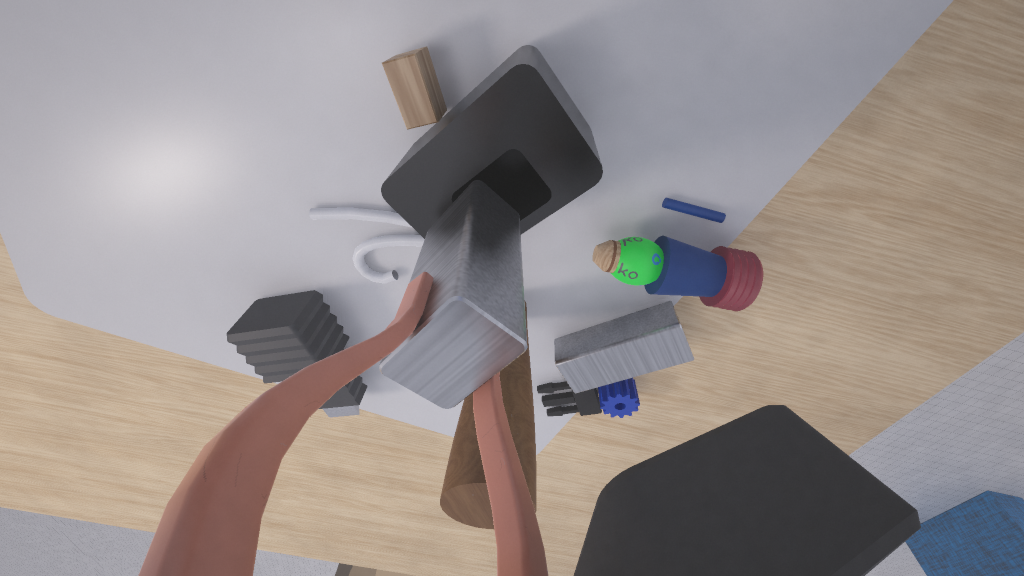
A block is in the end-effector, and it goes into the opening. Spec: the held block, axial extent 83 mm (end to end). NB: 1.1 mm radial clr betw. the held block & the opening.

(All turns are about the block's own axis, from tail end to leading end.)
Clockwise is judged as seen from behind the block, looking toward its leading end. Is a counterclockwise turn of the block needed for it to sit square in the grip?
no
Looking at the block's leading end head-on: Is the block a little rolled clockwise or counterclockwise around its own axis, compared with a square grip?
clockwise
